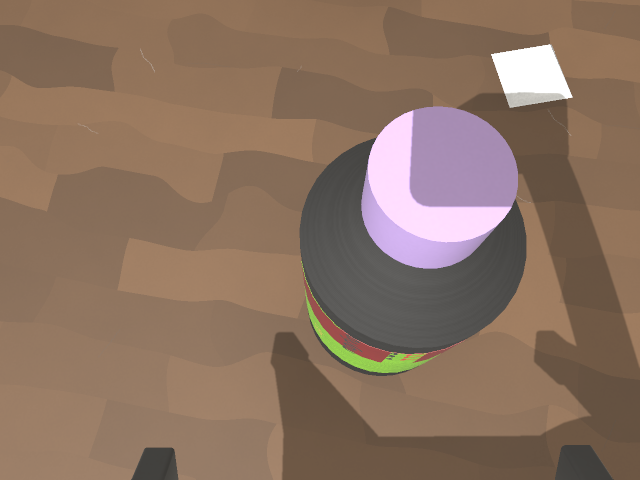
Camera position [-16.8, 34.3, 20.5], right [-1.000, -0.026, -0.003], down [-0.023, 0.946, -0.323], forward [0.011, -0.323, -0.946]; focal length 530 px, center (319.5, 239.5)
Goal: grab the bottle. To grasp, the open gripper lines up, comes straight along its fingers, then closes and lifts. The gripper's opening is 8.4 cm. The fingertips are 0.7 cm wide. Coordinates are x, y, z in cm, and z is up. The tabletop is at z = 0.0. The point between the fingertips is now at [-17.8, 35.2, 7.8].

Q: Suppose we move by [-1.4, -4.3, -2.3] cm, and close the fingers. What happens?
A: It's held firmly, and lifts cleanly.

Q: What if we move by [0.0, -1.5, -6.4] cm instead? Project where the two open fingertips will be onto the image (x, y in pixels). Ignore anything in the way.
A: [231, 403] and [474, 402]

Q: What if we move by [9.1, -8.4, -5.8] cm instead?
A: [0, 205] and [222, 204]

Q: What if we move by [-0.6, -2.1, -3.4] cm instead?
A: [236, 378] and [522, 376]

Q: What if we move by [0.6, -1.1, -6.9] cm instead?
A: [215, 415] and [454, 414]

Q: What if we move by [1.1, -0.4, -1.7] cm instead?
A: [153, 442] and [484, 441]

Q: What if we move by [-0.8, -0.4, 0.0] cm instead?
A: [216, 444] and [591, 442]

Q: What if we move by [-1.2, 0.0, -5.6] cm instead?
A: [259, 452] and [521, 450]
